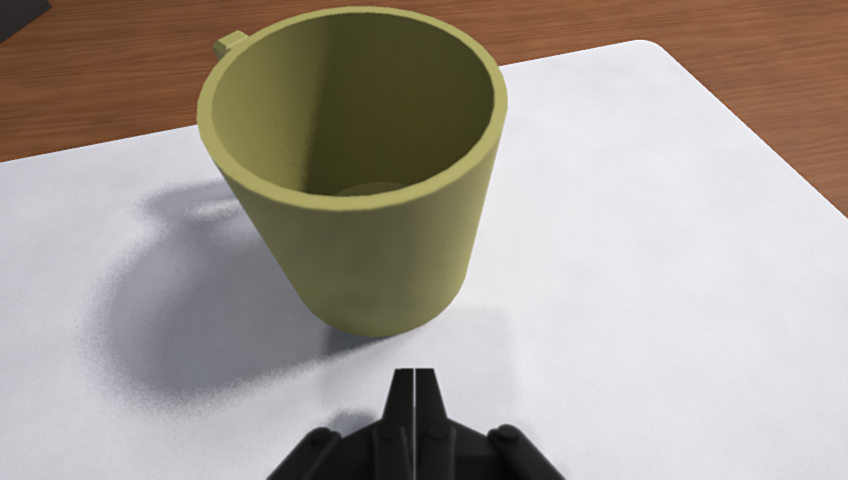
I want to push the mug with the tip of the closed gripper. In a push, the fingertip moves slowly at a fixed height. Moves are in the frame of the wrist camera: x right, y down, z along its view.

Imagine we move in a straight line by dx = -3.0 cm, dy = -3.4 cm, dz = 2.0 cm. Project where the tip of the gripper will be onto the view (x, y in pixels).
(332, 273)

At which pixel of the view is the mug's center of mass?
(362, 192)

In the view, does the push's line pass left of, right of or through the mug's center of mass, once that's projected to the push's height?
Left of it

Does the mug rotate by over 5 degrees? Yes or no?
Yes
